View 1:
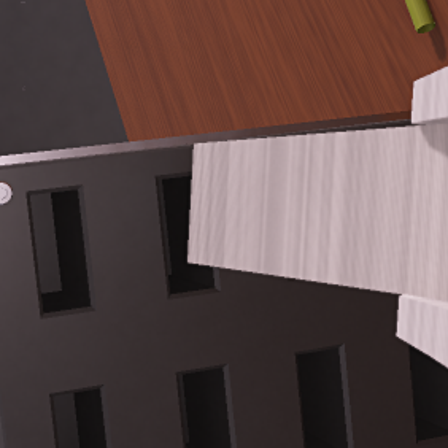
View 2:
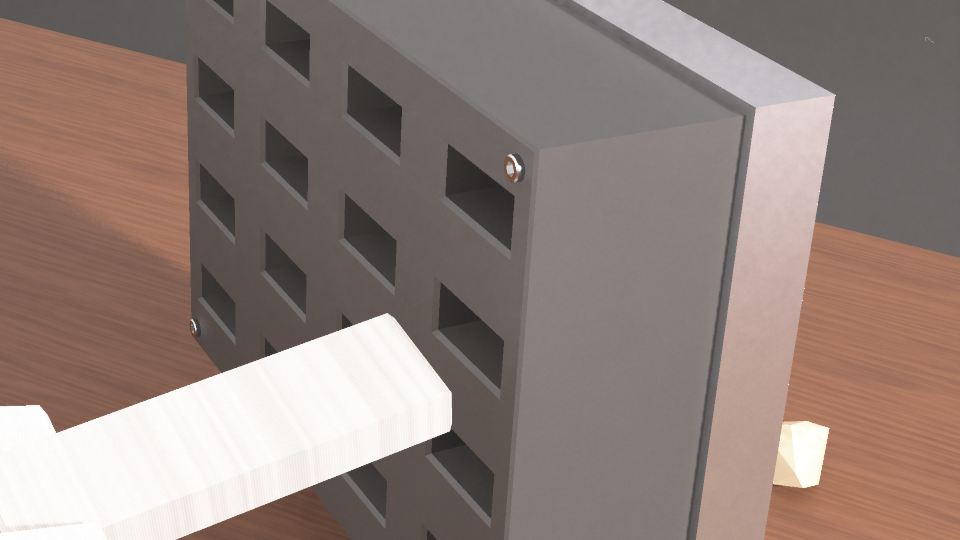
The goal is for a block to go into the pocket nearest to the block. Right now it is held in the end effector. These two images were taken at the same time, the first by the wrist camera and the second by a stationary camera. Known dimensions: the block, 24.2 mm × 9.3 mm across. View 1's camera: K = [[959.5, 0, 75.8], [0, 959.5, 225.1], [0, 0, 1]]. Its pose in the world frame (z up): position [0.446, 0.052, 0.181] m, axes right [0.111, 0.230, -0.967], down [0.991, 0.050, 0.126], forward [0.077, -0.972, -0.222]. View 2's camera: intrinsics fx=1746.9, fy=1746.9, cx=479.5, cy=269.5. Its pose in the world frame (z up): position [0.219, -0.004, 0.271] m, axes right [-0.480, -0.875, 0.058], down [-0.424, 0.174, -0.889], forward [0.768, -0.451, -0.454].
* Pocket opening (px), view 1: (188, 234)
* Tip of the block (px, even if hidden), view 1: (207, 204)
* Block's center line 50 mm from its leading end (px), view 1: (370, 209)
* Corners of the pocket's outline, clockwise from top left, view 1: (159, 179), (205, 174), (216, 288), (171, 295)
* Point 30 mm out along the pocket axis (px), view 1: (242, 243)
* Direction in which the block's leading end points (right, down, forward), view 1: [-0.39, -0.04, 0.92]
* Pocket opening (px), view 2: (466, 336)
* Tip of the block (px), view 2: (422, 369)
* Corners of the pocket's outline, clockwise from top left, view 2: (436, 282), (501, 342), (497, 393), (433, 330)
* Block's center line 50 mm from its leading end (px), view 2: (162, 467)
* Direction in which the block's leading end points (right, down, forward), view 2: [0.88, -0.32, 0.36]
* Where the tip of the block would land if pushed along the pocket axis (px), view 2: (484, 355)
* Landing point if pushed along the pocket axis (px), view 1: (186, 202)
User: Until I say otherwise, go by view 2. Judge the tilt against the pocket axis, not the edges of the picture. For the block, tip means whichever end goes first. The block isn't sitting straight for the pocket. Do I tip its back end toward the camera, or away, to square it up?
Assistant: Toward
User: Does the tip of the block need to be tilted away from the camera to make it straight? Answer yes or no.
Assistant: yes
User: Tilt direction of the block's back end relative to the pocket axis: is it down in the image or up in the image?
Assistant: Down
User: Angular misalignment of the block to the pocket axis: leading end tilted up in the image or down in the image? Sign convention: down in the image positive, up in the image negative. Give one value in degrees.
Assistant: -8
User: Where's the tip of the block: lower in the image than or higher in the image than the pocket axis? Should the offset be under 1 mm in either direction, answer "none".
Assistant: Lower
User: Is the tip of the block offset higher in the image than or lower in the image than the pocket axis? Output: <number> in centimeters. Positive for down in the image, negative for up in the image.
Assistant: 0.4
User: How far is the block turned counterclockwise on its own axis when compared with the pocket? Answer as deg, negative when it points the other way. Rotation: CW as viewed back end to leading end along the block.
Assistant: -10
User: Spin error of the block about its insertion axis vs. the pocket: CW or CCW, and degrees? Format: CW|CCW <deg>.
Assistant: CW 10
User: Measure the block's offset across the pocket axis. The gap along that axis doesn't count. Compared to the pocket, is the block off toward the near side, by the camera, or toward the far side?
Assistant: Toward the near side, 6 mm.
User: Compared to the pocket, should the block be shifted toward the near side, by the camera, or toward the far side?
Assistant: Toward the far side, 6 mm.
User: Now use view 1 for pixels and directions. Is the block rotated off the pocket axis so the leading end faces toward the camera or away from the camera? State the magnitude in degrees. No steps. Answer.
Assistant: Toward, 10°
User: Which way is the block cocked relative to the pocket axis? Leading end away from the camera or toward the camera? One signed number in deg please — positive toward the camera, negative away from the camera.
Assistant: 10
